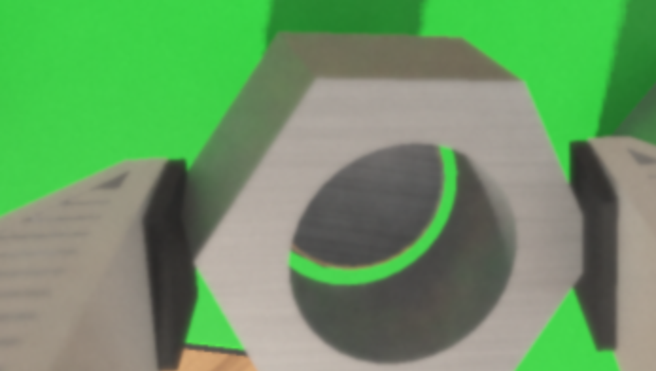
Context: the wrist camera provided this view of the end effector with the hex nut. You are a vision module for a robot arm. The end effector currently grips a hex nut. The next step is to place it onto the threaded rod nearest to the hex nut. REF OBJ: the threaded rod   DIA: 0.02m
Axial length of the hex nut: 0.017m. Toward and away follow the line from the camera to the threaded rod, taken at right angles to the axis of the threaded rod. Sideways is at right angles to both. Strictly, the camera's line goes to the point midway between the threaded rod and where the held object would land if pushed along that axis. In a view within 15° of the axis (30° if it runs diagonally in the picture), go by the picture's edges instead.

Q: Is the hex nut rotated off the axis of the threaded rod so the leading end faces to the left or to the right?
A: left

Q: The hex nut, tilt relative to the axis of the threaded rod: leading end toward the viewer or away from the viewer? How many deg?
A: toward, 8°

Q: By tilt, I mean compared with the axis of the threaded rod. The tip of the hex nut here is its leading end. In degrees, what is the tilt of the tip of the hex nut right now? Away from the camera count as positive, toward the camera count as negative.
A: -8°

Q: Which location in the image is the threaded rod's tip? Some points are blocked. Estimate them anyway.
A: (354, 182)

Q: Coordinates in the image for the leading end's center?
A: (357, 188)

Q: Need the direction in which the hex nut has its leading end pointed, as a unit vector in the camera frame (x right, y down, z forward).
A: [-0.26, -0.26, 0.93]

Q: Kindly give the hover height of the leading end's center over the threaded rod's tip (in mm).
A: 2.9 mm

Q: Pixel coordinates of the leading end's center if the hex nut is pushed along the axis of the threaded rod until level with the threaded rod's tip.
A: (355, 181)
